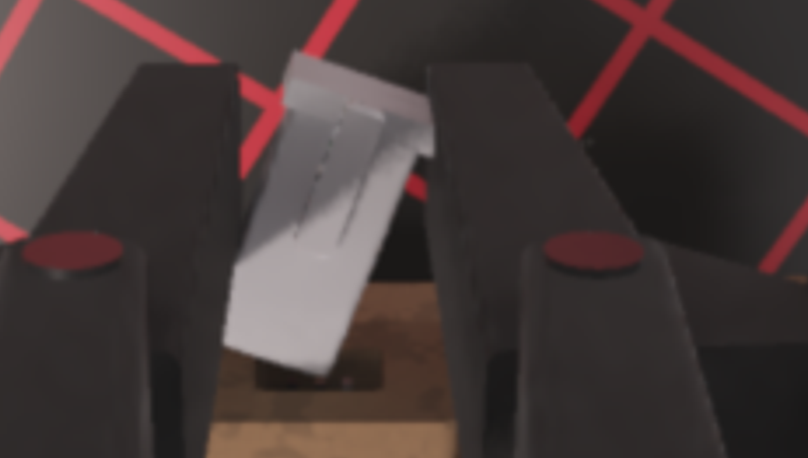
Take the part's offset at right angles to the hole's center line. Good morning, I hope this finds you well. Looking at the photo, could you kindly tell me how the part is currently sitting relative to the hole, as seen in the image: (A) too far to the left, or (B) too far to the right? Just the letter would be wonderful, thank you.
A

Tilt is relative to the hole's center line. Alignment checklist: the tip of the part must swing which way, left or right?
right
